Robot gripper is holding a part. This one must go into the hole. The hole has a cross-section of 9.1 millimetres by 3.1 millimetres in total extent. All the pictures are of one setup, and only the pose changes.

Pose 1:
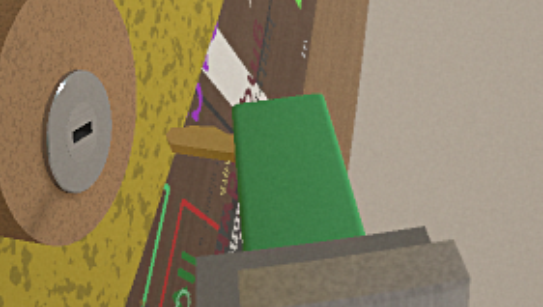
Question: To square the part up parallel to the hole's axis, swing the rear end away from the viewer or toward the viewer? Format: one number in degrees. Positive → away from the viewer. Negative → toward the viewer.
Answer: 8.0
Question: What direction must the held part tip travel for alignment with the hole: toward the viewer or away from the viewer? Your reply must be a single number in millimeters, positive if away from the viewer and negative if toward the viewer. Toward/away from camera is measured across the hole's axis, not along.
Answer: -3.8
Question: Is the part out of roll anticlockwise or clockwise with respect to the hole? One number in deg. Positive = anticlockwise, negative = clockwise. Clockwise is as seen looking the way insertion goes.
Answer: 18.1
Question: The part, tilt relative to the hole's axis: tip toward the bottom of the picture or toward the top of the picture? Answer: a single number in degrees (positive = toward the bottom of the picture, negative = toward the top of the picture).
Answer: -3.5
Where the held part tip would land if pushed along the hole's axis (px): [90, 128]

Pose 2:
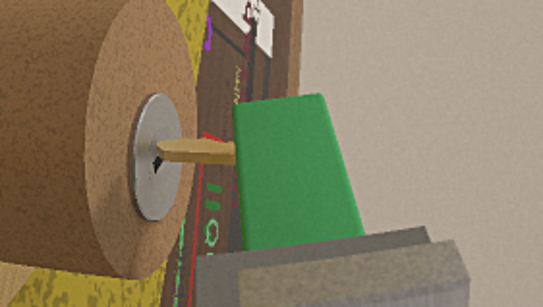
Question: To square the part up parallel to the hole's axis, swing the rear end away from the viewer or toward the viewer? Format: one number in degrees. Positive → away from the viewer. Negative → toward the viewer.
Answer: 0.2
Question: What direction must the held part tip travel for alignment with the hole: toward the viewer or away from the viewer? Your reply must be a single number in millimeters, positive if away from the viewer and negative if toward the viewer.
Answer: 3.1
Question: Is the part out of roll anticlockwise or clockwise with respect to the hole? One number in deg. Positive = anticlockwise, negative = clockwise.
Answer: -8.9
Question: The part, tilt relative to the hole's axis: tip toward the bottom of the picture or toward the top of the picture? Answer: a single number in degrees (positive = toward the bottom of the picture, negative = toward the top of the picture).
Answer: -0.1
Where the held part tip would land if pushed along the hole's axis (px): [156, 147]

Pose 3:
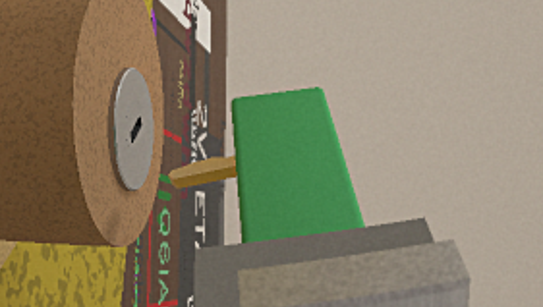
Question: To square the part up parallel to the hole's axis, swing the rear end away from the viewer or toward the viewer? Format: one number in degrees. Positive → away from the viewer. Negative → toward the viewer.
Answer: 17.3
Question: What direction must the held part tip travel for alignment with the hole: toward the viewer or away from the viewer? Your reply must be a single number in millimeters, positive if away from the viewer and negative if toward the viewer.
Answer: 4.5
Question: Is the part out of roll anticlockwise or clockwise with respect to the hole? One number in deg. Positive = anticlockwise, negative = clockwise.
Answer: -6.7
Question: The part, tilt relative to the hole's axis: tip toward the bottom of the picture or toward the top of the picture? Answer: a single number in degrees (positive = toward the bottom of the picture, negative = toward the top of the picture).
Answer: 10.5
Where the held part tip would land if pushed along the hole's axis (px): [130, 177]

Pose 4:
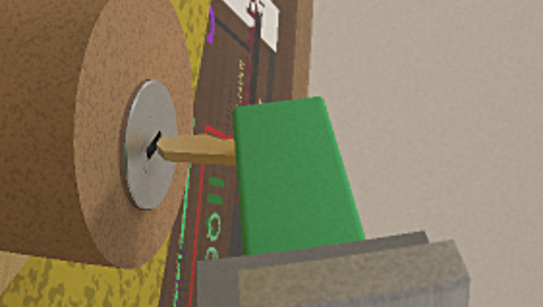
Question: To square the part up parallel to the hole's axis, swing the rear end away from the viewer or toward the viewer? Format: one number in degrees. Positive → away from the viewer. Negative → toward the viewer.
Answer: 0.0
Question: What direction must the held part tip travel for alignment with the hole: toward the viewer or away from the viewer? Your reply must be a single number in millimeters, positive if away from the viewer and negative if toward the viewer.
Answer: 0.0
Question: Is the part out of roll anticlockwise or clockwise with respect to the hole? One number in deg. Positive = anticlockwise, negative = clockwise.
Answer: 0.0
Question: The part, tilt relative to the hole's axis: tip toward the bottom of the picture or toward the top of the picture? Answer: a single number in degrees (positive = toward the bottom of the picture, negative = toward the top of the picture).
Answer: 0.0
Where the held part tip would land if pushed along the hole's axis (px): [154, 145]

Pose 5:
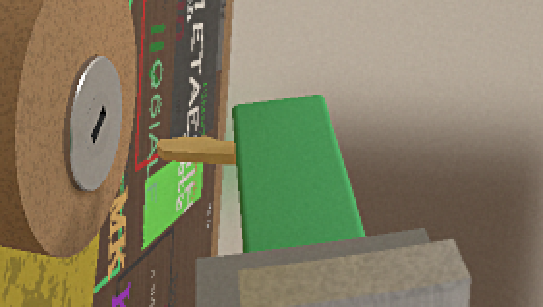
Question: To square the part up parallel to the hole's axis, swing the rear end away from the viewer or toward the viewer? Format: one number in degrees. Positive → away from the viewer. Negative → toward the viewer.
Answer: 5.8
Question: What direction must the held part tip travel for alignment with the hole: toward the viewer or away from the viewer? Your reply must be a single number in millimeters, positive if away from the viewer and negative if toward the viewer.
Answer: -11.6
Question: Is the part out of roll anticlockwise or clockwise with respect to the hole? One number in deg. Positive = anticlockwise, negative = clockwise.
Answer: -23.3
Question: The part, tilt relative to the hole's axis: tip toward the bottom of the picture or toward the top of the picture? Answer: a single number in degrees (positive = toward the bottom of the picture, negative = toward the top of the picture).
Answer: 3.0
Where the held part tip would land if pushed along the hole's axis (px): [114, 141]

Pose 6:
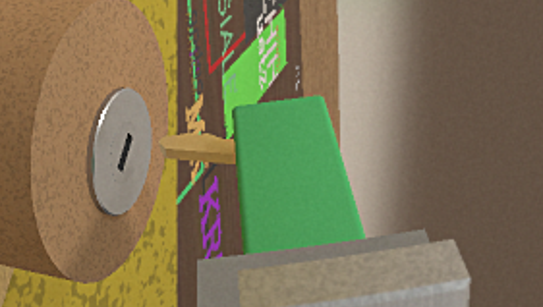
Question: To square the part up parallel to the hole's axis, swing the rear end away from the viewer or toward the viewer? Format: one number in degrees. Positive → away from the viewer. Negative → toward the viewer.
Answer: 2.3
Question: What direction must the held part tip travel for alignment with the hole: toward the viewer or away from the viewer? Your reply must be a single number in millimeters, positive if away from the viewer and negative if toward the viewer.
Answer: -1.7
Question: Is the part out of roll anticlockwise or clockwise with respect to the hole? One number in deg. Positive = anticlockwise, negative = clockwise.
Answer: -36.5
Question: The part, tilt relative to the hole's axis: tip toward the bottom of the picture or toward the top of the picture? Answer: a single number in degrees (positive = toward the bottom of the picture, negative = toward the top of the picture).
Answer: 1.6
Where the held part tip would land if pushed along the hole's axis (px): [129, 139]
